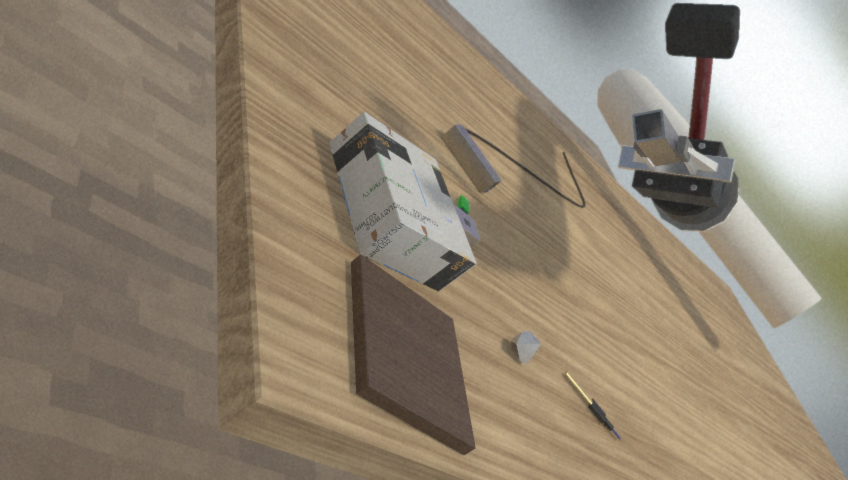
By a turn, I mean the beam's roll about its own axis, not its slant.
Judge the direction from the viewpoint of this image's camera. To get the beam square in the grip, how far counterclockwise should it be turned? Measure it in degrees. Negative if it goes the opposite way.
-17
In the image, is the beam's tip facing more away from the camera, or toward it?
Toward
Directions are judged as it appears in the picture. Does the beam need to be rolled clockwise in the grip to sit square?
Yes
